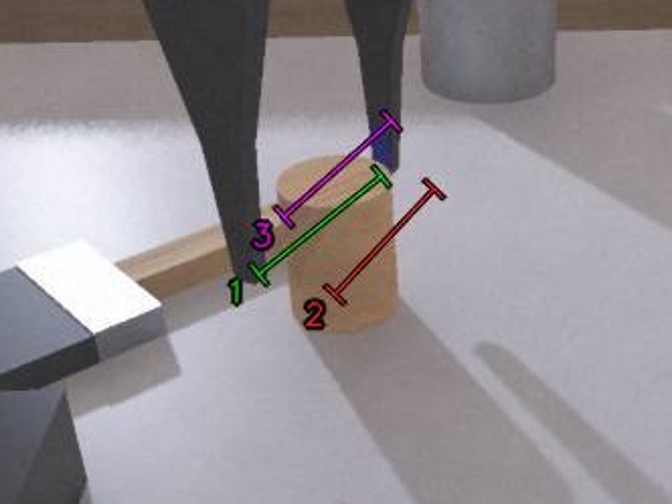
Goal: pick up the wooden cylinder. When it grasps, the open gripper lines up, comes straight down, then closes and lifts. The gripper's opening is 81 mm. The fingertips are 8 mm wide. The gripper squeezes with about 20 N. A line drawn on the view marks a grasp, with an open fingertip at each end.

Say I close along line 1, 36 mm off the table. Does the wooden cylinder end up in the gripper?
Yes
